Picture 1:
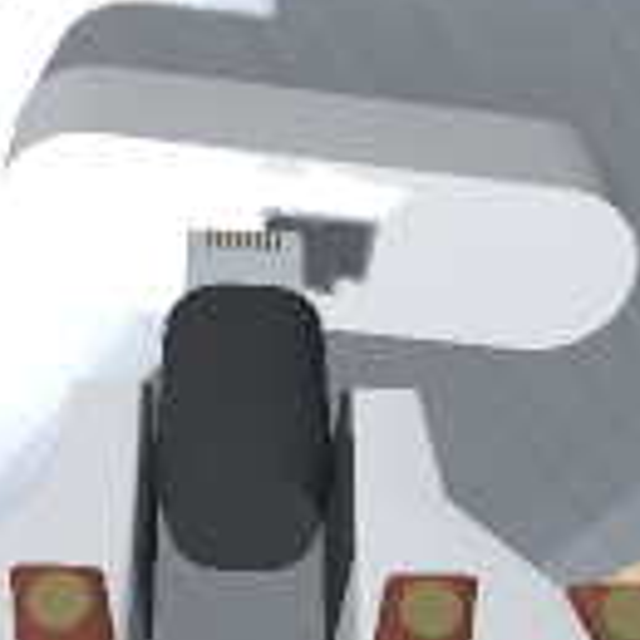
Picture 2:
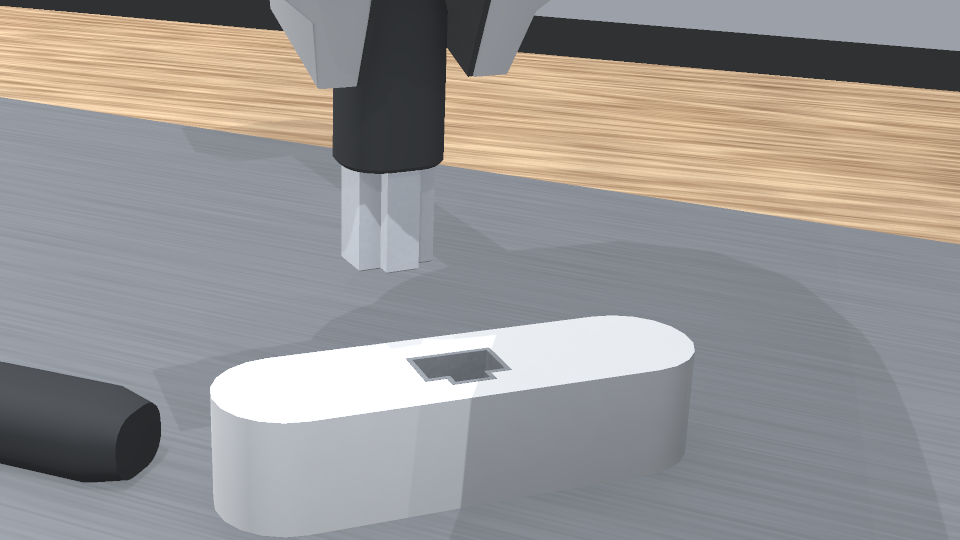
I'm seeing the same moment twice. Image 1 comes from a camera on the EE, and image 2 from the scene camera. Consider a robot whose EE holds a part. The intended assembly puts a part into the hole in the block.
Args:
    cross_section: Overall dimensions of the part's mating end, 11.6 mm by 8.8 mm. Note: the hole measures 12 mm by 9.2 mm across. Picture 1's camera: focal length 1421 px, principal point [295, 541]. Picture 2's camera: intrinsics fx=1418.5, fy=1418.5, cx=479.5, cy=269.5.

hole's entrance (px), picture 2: [458, 364]
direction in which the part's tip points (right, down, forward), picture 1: [-0.03, -0.67, 0.74]

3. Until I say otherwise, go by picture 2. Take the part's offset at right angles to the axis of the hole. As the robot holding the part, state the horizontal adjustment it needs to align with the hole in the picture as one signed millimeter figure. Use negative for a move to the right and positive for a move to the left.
-11 mm

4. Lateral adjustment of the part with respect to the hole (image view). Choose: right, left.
Right
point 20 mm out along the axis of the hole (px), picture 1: [322, 343]
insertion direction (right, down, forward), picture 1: [-0.03, -0.67, 0.74]
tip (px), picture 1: [243, 257]
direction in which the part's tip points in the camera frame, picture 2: [-0.04, 0.94, 0.35]
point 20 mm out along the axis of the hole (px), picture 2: [462, 236]
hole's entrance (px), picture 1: [315, 245]

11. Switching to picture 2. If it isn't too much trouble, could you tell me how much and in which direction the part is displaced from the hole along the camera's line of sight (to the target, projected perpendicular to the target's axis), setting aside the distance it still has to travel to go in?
3 mm away from the camera

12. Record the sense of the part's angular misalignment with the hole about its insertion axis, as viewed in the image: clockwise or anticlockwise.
anticlockwise

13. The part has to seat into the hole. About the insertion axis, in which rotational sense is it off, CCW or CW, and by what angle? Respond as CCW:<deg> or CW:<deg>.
CCW:5
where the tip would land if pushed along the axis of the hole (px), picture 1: [243, 186]
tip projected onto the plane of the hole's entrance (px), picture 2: [385, 355]
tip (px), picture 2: [386, 259]
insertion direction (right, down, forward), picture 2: [-0.04, 0.94, 0.35]
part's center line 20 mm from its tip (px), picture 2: [388, 126]
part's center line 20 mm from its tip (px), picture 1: [243, 368]

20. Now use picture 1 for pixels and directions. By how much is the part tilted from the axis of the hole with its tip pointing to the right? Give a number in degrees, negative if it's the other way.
0
